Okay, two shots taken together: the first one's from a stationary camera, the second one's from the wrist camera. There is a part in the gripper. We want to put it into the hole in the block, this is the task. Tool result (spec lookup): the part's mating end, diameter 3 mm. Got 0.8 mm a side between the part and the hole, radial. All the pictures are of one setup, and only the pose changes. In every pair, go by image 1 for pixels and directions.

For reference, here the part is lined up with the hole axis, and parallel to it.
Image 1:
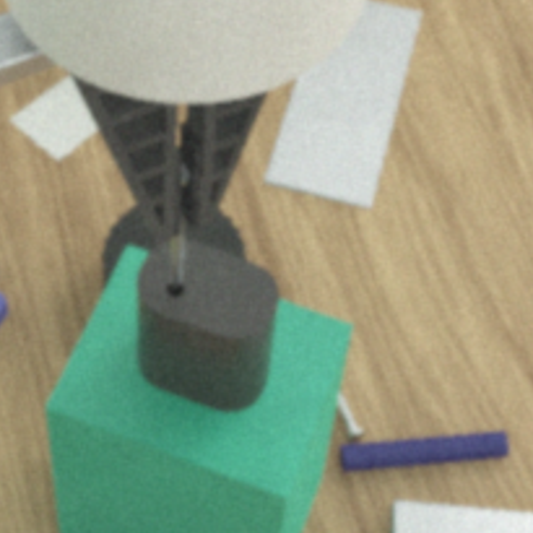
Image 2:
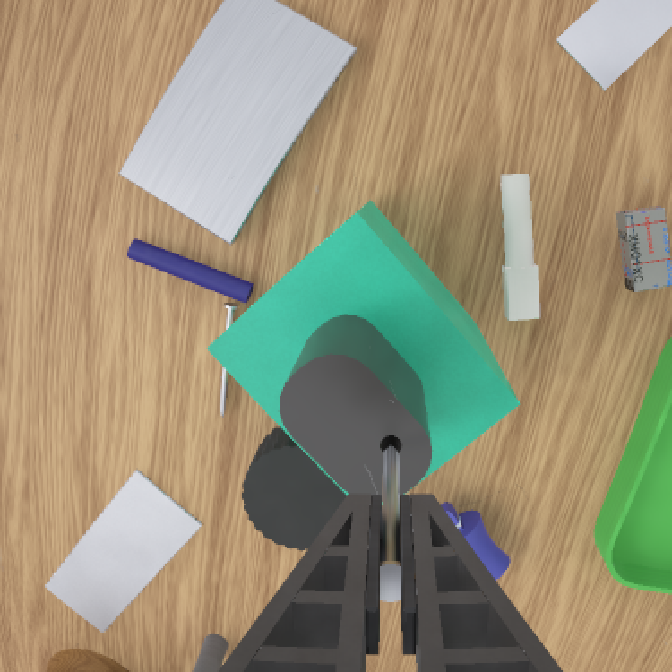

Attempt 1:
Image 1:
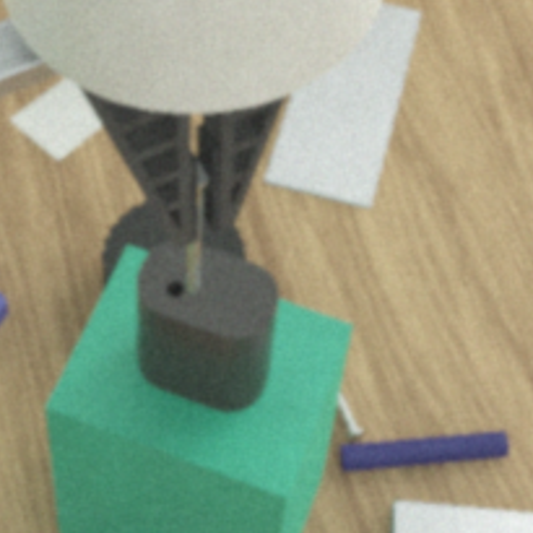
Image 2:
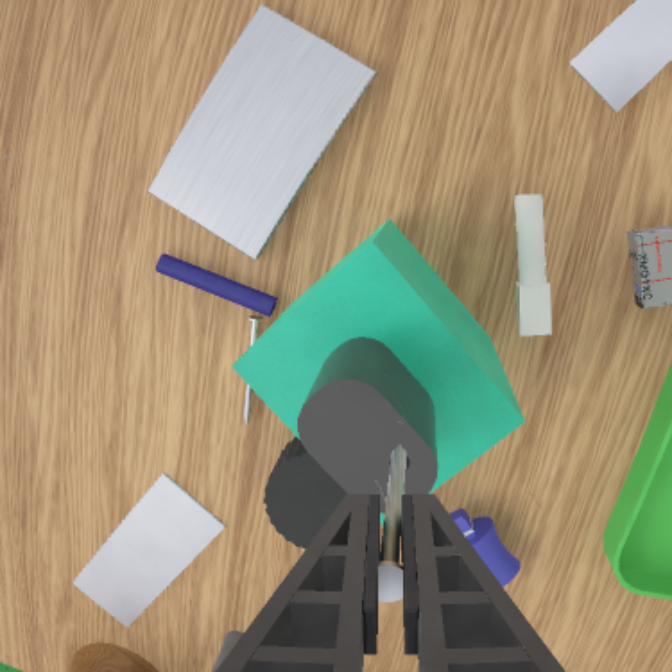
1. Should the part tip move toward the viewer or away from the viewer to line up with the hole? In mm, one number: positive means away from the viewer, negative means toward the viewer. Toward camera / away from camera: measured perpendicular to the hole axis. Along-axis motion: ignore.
7.7
